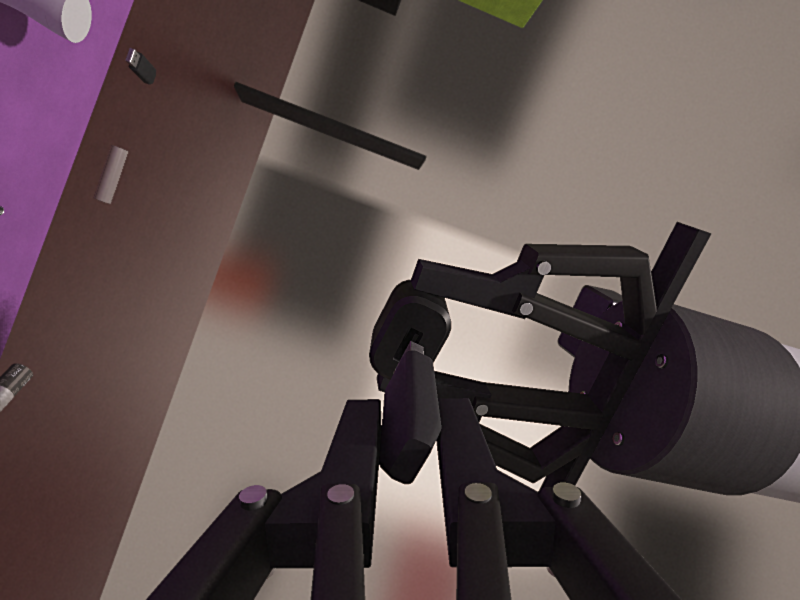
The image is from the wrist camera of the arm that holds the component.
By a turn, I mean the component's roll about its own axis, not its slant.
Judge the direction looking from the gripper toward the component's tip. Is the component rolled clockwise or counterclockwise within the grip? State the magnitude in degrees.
clockwise, 27.4°
